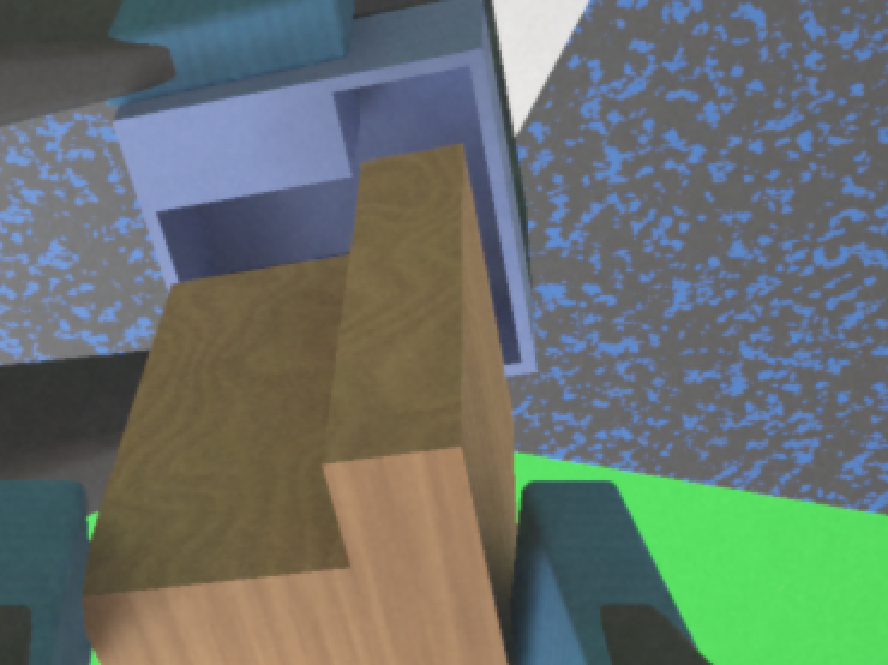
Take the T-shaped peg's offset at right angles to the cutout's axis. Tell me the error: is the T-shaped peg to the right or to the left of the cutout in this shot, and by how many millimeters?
To the right, 1.3 millimeters
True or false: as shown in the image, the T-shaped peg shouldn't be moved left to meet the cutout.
False
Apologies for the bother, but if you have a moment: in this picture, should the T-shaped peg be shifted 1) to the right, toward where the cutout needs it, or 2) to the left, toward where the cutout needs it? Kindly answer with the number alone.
2
